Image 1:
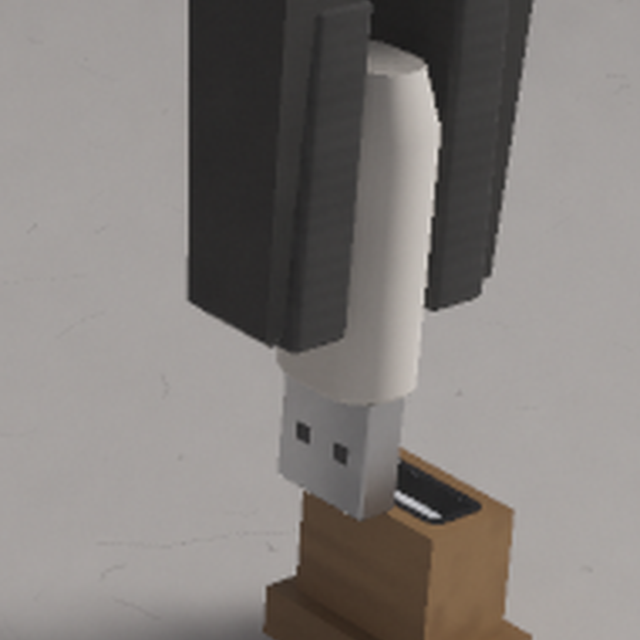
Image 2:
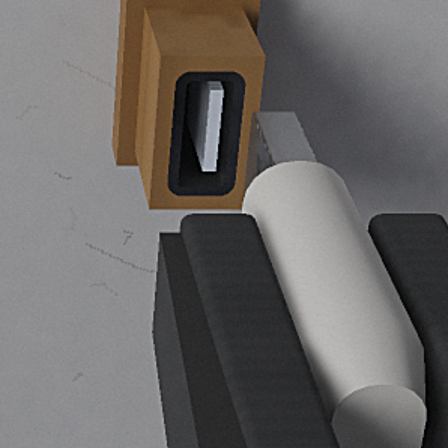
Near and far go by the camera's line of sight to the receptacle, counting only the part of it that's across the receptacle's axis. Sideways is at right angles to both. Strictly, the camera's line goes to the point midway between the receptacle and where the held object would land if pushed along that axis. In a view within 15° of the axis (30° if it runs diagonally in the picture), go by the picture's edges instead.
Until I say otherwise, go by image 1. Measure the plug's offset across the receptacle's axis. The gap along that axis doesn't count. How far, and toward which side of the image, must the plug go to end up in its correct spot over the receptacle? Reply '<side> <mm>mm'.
right 6.9mm
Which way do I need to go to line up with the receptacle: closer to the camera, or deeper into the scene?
Deeper into the scene.
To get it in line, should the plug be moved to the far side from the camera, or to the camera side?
To the far side from the camera, 2.5 mm.
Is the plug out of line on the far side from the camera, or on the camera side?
On the camera side, 2.5 mm.
